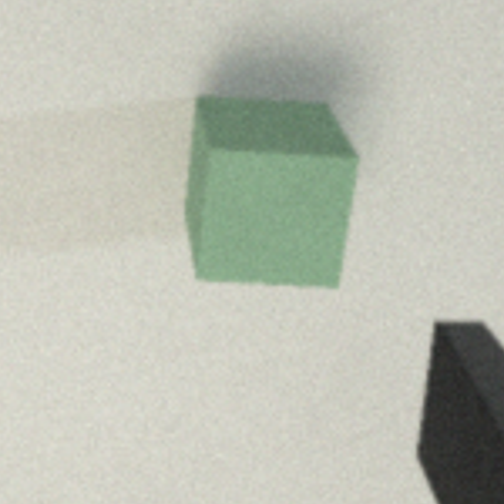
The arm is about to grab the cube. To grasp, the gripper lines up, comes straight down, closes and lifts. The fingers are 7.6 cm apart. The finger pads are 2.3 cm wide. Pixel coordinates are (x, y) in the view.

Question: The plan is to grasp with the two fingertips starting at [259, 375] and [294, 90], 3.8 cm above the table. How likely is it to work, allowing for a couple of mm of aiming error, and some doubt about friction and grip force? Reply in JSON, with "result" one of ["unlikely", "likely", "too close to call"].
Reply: {"result": "unlikely"}
